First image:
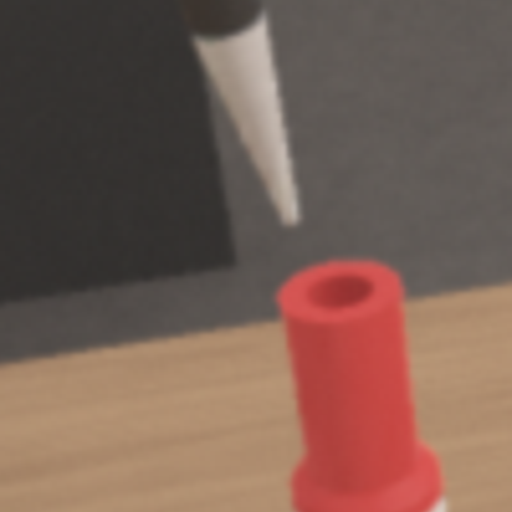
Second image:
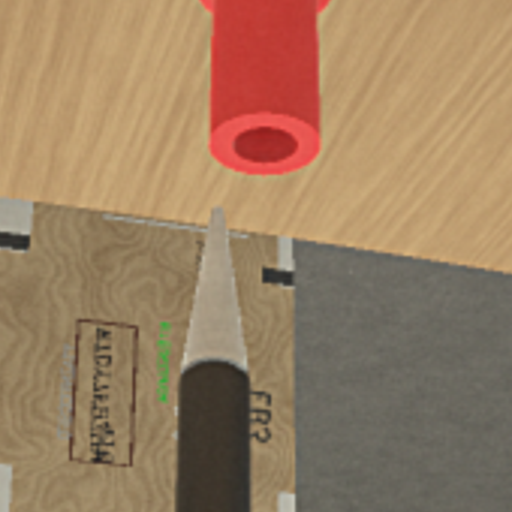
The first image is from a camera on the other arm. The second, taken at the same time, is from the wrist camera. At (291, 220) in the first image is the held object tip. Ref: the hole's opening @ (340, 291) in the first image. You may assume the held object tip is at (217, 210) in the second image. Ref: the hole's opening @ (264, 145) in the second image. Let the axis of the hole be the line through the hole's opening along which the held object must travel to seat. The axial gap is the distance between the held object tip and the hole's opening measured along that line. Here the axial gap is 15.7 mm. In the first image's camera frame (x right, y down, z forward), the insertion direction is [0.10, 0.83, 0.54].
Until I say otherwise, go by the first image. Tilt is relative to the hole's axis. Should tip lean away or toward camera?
toward
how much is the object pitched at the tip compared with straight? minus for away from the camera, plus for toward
-2.5°
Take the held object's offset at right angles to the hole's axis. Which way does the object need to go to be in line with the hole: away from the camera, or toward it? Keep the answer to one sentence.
It needs to go away from the camera.
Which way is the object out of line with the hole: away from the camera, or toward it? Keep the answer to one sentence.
It is out of line toward the camera.
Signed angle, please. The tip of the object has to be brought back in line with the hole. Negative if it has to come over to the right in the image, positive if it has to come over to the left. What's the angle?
8.4°
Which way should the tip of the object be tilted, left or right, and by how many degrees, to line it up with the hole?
Left, 8.4 degrees
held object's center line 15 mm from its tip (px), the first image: (257, 116)
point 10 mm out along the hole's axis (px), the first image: (331, 226)
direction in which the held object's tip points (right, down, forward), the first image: [0.23, 0.78, 0.58]
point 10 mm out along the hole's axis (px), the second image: (264, 202)
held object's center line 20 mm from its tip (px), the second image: (215, 329)
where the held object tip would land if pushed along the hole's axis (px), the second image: (219, 116)
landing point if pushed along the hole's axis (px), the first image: (307, 327)
